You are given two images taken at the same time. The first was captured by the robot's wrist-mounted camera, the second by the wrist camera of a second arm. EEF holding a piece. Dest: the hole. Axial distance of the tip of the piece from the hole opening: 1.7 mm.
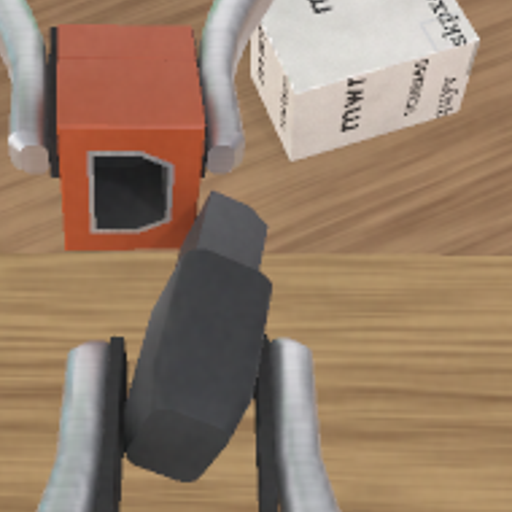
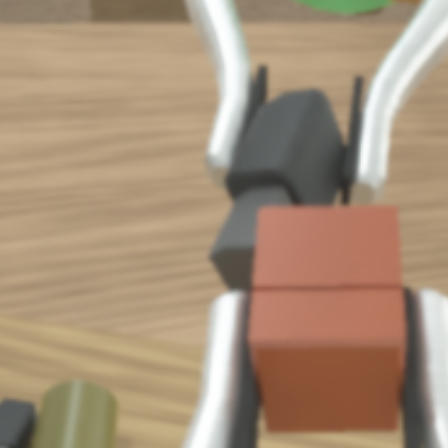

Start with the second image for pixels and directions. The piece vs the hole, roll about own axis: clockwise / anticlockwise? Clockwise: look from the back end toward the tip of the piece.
Clockwise
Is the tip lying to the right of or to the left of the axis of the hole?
Left
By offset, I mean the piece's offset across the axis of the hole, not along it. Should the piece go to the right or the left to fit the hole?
It should go to the right.
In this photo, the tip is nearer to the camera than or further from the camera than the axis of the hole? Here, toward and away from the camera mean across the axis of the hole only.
Further
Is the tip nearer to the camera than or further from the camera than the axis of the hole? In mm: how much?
Further, 7.0 mm
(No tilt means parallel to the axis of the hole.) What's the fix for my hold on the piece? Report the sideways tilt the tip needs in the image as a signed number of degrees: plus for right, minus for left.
15°
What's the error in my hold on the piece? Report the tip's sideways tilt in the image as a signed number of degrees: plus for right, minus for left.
-15°
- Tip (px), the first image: (225, 231)
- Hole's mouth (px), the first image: (130, 193)
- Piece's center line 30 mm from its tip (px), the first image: (188, 392)
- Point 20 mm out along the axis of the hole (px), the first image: (137, 299)
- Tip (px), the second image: (244, 276)
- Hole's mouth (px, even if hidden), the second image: (330, 258)
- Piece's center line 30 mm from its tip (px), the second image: (299, 152)
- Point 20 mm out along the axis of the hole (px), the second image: (331, 168)
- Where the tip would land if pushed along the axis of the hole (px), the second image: (244, 284)
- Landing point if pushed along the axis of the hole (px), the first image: (224, 223)
